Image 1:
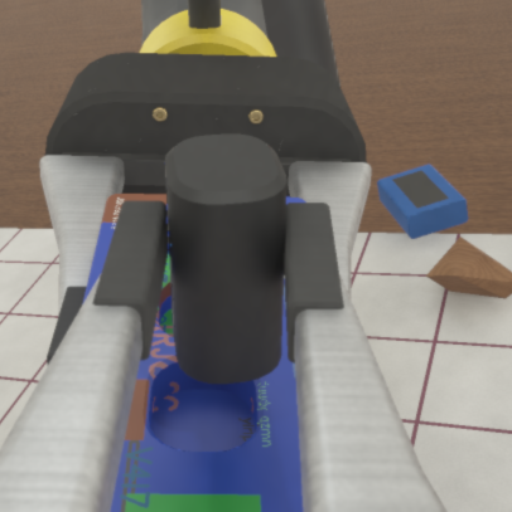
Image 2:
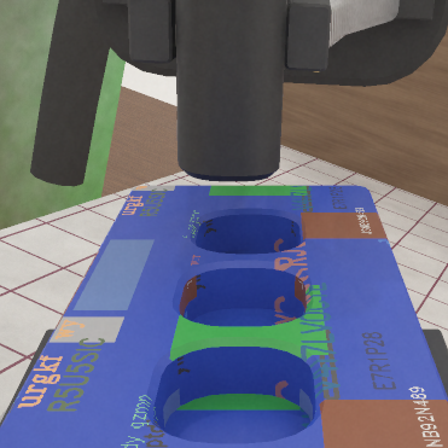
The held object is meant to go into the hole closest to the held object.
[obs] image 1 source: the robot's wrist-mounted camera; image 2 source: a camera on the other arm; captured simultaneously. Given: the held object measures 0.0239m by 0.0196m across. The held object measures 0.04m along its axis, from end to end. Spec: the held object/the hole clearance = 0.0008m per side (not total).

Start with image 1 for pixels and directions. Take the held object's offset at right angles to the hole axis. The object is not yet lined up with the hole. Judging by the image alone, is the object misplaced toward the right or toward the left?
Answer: Toward the right
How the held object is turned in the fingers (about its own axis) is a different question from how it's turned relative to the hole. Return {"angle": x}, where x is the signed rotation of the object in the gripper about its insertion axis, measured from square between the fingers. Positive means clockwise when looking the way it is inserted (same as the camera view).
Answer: {"angle": -10.1}
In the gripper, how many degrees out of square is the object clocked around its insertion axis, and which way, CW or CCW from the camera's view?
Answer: 10.1° CCW
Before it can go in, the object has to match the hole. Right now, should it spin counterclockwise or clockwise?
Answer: clockwise
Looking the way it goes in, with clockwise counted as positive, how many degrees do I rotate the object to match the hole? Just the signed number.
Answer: +7.1
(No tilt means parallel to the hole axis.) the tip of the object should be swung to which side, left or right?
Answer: left
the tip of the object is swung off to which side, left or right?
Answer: right
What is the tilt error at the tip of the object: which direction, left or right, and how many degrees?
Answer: Right, 2.4°
